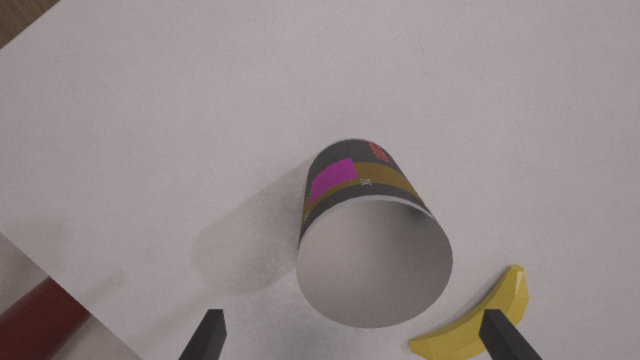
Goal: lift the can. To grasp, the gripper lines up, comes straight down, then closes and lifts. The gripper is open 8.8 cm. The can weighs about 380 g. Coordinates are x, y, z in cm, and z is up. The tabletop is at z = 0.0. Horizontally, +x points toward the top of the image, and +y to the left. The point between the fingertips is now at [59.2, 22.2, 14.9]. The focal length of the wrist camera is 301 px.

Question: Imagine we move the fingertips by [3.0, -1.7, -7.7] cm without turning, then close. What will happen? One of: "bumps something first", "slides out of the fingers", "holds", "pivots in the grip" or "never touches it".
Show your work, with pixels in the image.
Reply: Open fingertips: [291, 165] and [453, 164]
Their height above the table: 7.2 cm
Way in: clear.
The fingers overlap it by 3.8 cm from their tips.
They meet a corner or a slope.
That's too steep for friction to hold.
Answer: slides out of the fingers
